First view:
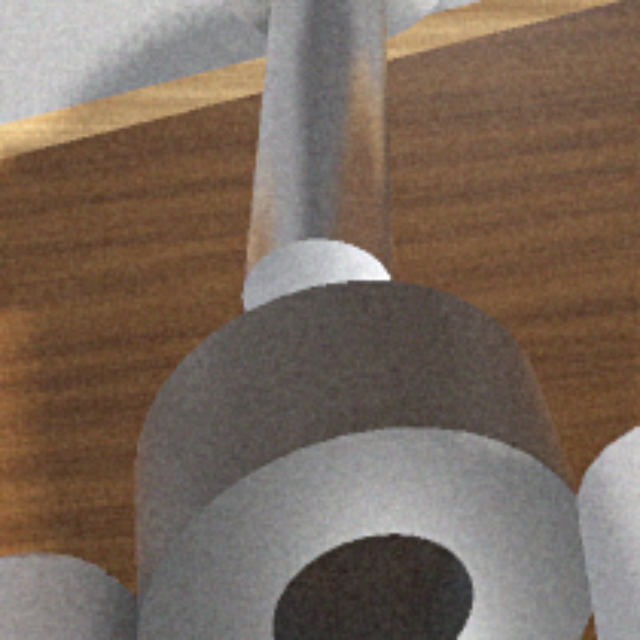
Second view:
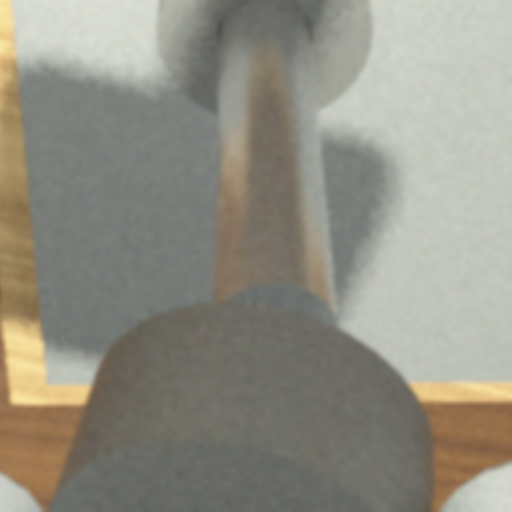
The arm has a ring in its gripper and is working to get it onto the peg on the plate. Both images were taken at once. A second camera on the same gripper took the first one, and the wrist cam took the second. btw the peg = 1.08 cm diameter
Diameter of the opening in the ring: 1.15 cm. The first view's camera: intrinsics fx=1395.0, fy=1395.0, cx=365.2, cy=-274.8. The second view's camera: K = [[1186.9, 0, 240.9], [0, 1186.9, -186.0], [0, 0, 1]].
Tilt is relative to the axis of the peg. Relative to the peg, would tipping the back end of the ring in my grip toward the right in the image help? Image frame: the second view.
Yes

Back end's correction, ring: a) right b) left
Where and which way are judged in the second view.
a

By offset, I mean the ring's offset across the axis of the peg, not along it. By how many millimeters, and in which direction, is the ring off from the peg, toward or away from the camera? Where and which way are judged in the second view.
1.6 mm toward the camera

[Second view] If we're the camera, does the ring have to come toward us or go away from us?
away from us

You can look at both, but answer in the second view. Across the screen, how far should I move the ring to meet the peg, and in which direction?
1.4 mm to the right

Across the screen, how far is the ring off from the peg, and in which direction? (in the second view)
1.4 mm to the left

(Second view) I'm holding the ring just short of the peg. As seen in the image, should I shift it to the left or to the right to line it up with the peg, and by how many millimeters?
To the right, 1.4 mm
